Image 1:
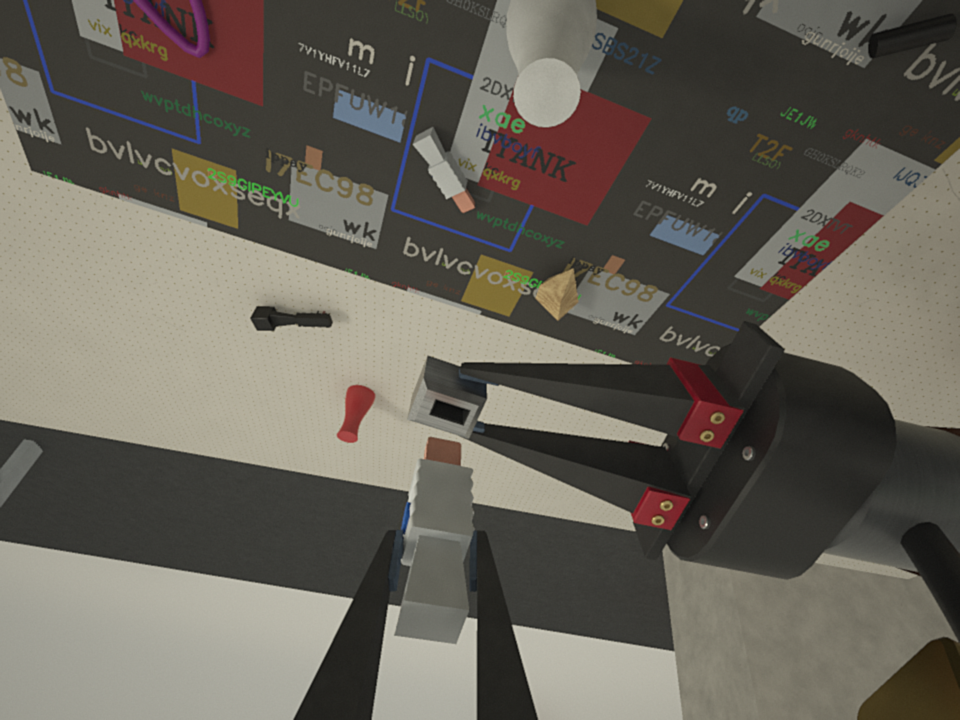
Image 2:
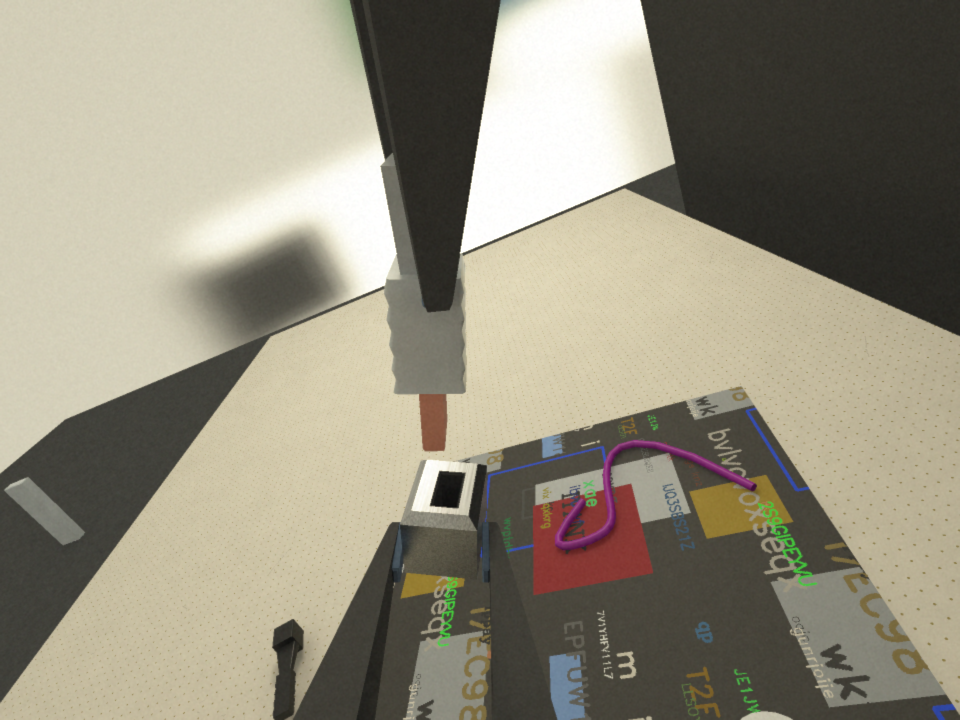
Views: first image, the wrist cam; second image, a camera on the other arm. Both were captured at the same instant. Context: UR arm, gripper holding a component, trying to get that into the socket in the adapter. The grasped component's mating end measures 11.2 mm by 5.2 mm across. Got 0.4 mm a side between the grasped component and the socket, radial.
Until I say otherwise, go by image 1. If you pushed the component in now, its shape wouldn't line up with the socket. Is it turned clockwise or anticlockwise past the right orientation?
It's turned anticlockwise past it.

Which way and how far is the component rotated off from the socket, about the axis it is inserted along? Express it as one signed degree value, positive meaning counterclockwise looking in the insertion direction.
+7°

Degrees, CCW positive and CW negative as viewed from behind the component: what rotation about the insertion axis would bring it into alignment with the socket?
-7°

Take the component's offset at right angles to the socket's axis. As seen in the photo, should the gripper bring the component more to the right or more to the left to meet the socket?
It should bring it more to the right.

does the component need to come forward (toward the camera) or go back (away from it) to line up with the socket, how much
forward, 2.5 mm

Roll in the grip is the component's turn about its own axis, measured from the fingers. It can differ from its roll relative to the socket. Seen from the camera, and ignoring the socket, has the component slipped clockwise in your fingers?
Yes

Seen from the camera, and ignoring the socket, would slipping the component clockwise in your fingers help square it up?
No
